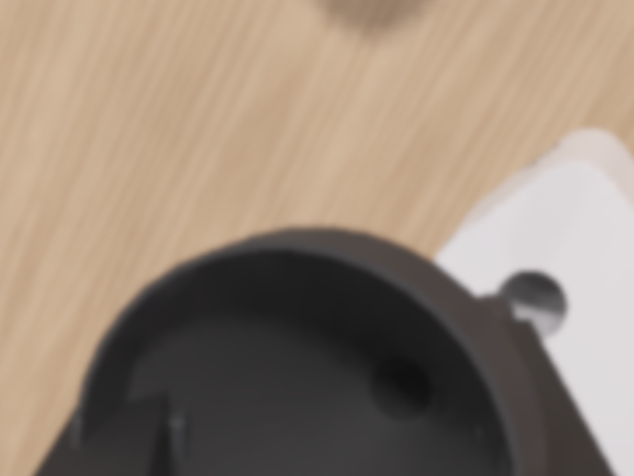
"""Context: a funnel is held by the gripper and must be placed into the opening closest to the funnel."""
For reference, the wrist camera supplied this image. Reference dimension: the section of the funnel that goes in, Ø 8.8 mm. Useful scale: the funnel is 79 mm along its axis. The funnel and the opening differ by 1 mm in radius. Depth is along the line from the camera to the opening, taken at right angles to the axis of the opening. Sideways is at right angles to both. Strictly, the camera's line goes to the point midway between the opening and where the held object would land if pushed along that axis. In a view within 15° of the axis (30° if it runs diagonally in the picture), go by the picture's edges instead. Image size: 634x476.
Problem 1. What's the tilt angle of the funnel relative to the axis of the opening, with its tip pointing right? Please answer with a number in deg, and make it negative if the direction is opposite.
7
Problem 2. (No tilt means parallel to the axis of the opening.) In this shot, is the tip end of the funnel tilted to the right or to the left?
It's tilted to the right.
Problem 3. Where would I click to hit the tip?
(490, 317)
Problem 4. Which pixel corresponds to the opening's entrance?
(530, 305)
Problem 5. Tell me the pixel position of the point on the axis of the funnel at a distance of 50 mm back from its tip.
(383, 402)
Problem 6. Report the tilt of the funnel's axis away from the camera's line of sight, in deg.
17°
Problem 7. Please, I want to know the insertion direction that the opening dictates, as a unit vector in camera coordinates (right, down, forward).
[0.21, -0.26, 0.94]
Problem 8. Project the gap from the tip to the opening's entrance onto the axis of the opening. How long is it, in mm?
10.6 mm
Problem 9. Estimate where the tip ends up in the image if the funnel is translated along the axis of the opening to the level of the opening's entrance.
(500, 299)
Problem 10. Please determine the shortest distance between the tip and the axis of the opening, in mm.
4.4 mm
